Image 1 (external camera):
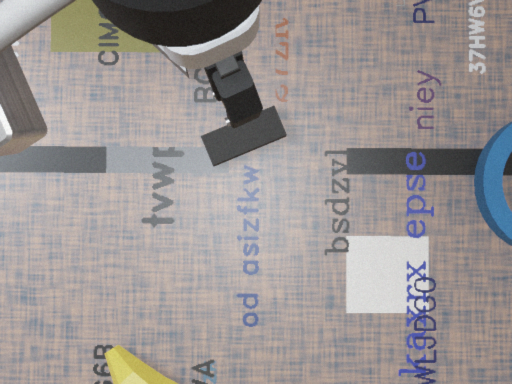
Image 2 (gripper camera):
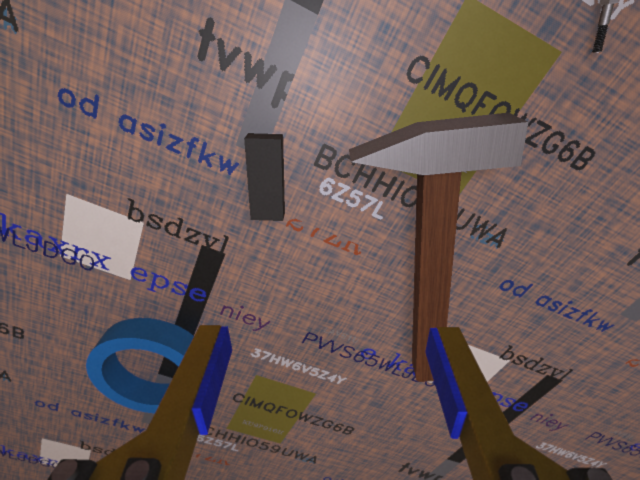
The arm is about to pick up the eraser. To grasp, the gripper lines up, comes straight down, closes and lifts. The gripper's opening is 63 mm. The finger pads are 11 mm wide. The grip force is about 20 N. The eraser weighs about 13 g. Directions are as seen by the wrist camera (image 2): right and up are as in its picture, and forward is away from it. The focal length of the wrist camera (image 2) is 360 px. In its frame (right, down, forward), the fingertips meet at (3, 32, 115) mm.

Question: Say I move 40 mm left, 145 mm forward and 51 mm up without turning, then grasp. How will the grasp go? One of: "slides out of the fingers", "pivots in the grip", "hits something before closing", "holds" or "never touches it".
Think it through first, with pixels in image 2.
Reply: Open fingertips: (224, 213) and (311, 213)
Their height above the table: 2 mm
Way in: clear.
The fingers overlap it by 10 mm from their tips.
Width at the pads: 22 mm
Once gripped, the pads press on it head-on.
Weight: about 13 g
Center of mass: (266, 178), 27 mm horizontally from the middle of where it's gripped
The pads can hold that.
Answer: holds

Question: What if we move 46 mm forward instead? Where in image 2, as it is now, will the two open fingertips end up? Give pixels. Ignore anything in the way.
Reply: (256, 309) and (396, 310)

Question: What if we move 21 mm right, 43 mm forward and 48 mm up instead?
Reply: (302, 202) and (446, 202)

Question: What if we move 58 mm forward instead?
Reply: (260, 305) and (391, 306)

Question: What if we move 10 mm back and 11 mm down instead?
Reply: (222, 383) and (437, 386)
